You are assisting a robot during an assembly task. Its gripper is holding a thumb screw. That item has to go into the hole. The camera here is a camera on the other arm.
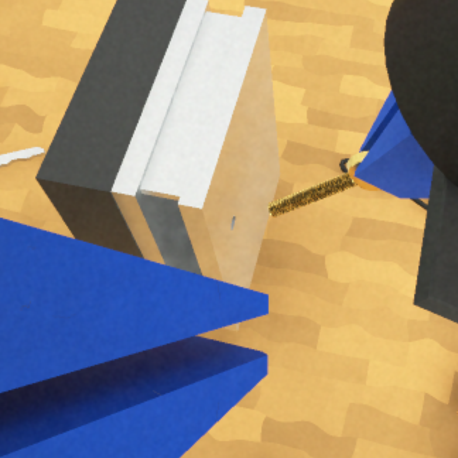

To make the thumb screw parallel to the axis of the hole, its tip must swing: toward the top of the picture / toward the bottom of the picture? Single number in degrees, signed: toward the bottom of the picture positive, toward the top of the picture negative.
-28
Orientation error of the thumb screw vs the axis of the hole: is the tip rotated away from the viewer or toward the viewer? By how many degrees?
20° away
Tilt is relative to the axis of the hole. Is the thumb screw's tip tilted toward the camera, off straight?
No.
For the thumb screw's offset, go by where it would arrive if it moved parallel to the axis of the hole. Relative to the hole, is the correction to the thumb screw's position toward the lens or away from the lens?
Away from the lens
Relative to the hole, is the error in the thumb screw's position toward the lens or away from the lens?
Toward the lens
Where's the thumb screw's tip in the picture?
(271, 210)
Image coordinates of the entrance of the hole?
(233, 223)
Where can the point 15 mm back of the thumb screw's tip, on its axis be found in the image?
(314, 193)
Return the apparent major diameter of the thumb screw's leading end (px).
16
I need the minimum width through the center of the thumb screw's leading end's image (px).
7
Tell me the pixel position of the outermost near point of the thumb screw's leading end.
(268, 210)
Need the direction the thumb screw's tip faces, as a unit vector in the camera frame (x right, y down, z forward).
[-0.87, 0.35, 0.34]
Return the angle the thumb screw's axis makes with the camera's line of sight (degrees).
65
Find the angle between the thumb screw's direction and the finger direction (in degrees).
35
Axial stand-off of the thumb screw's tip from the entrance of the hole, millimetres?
17.3 mm
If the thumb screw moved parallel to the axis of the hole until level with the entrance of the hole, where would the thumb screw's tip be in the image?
(217, 200)
